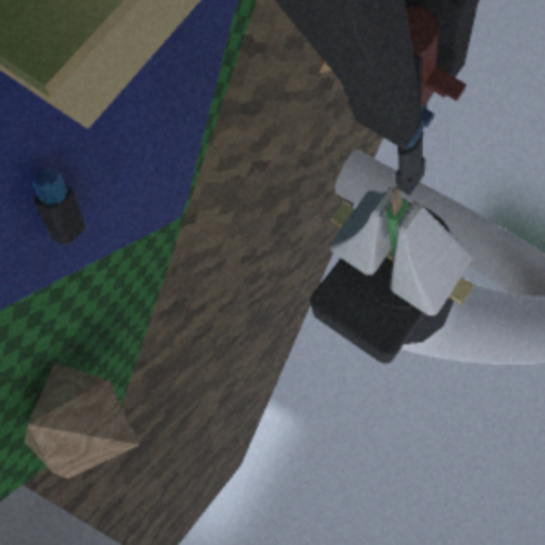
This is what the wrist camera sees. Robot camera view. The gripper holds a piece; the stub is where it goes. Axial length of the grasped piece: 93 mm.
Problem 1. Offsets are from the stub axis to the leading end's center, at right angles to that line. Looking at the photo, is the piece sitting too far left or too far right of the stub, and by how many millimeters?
Too far right, 5.7 mm
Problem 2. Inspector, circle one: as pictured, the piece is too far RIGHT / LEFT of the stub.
Right
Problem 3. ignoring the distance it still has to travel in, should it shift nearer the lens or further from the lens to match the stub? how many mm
nearer the lens, 2.4 mm
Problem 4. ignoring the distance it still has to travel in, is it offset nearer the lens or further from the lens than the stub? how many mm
further from the lens, 2.4 mm
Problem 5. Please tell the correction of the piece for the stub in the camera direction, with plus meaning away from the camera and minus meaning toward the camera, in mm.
-2.4 mm
